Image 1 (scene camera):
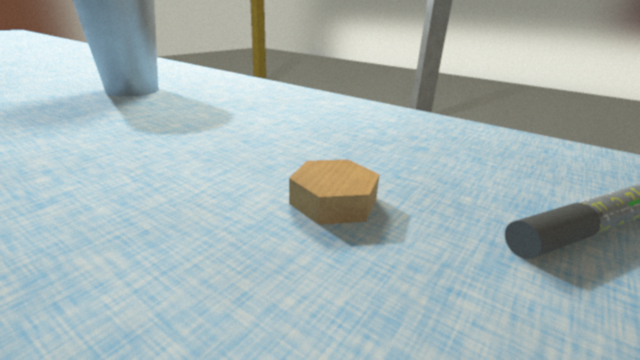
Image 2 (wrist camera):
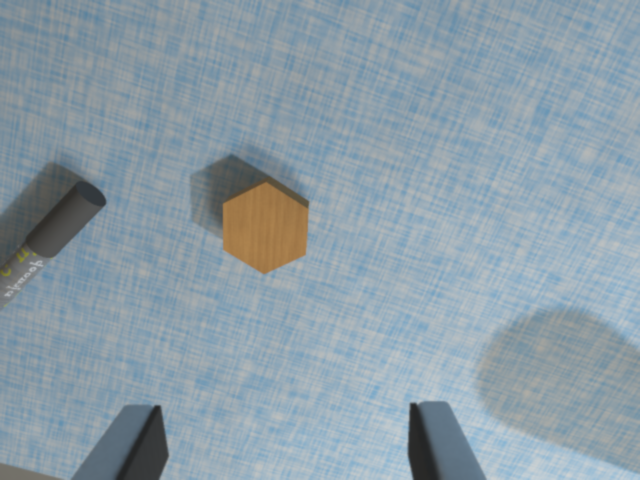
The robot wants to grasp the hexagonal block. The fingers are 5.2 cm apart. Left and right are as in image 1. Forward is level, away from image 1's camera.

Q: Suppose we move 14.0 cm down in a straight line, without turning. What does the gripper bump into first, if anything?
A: The hexagonal block
